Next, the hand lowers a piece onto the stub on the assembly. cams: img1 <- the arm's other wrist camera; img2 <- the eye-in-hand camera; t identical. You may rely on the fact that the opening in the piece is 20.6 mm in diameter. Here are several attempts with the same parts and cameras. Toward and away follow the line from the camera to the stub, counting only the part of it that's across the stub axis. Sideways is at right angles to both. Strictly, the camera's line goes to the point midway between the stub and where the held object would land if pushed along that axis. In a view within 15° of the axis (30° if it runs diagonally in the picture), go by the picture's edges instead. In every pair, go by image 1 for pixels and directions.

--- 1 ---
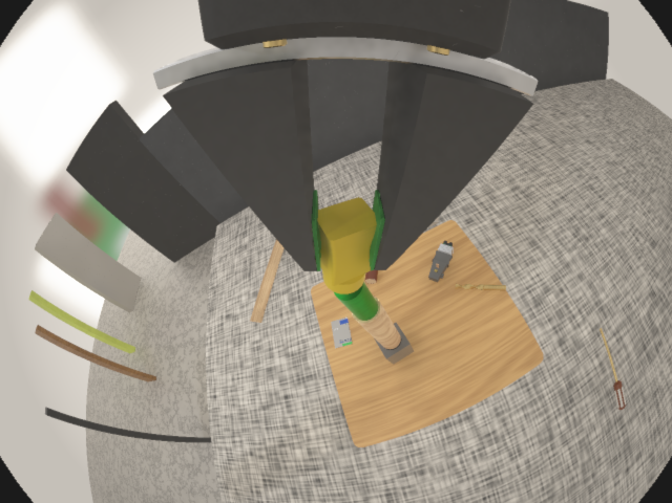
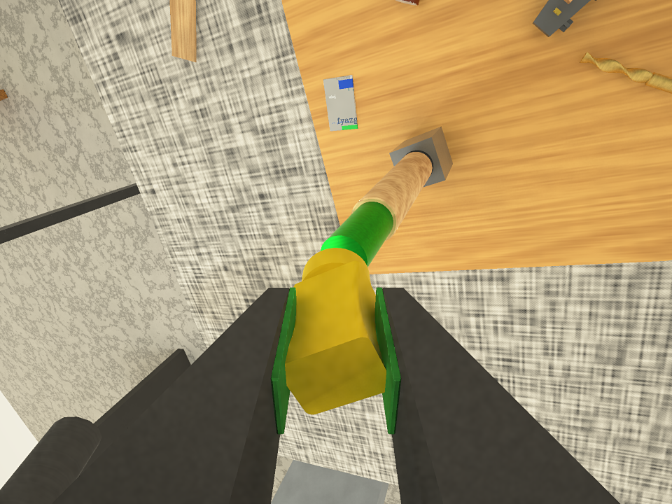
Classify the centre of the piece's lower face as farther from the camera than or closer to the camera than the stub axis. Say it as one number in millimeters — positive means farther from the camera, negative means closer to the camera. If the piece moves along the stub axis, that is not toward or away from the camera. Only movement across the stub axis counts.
-1

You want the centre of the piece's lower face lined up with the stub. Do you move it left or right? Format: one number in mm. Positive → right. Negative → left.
-2
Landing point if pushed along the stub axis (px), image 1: [351, 285]

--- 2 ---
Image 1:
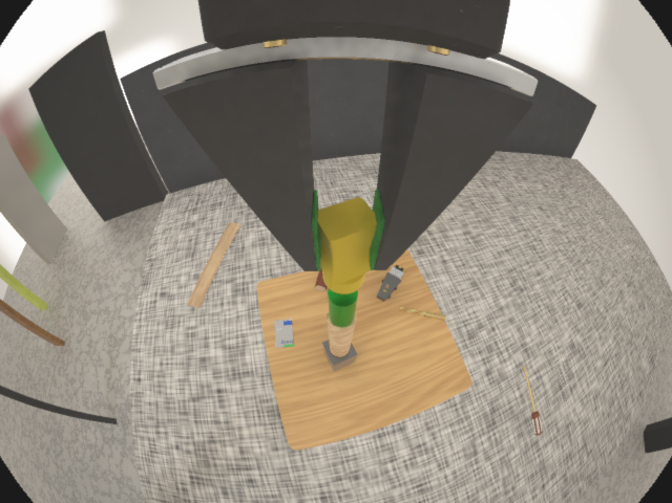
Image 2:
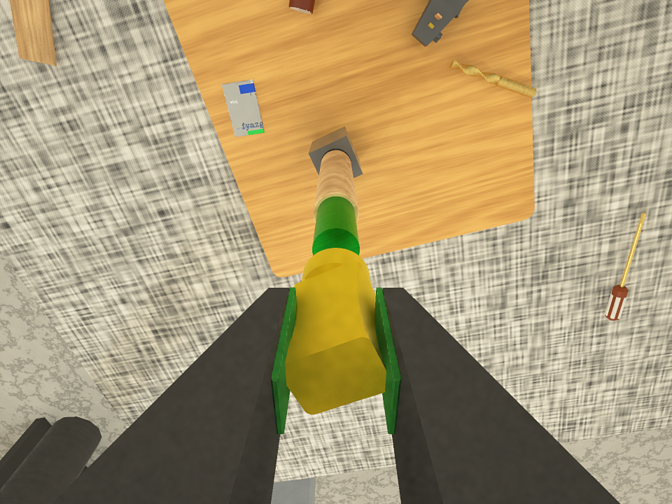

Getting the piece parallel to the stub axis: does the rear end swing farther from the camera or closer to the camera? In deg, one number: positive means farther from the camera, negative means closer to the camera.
0

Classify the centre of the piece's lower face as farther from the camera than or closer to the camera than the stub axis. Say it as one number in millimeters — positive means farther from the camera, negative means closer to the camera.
0

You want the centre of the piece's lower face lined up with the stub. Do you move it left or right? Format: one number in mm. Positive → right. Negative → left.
0
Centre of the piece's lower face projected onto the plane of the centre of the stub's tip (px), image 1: [342, 292]
